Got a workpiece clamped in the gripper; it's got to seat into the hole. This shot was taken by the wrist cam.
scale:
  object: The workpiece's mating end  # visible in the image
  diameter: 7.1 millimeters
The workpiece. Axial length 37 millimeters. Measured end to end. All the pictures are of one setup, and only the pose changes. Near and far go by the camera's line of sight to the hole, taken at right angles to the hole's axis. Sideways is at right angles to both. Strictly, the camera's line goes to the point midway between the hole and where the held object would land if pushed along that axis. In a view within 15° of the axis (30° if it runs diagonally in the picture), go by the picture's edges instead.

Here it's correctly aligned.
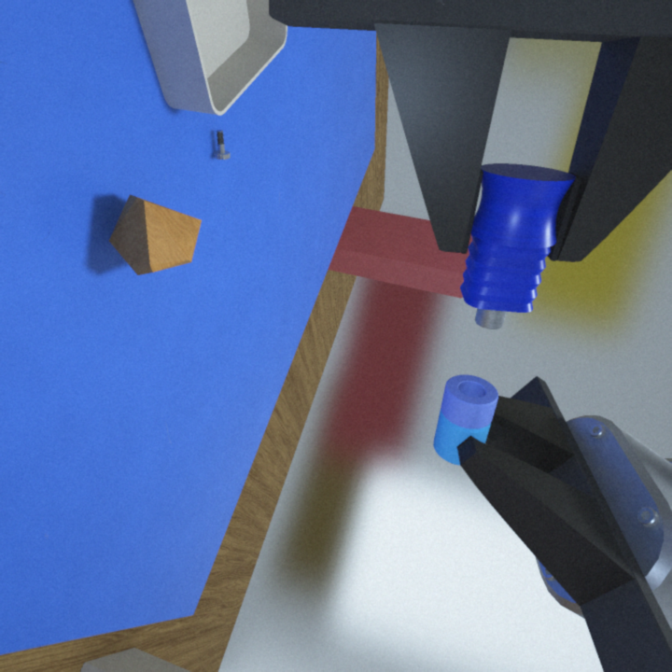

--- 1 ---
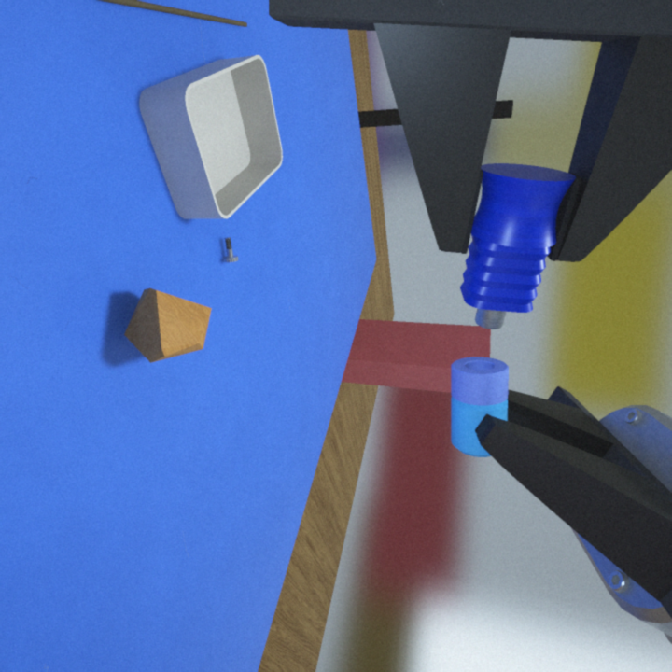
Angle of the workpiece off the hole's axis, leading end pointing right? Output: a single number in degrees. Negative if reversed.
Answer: -11

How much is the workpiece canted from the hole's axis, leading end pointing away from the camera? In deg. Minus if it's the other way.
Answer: 13

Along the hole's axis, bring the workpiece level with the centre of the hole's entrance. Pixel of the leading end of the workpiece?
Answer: x=487, y=364

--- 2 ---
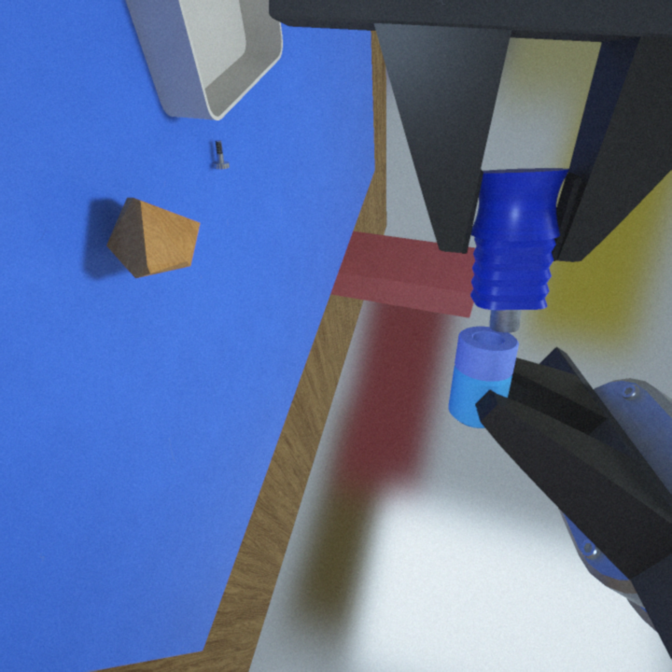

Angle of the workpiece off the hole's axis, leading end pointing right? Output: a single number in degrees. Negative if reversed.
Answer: 5

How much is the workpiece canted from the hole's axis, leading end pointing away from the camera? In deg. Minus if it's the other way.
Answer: -3

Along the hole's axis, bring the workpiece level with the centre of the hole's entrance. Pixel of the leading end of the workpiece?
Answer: x=502, y=336
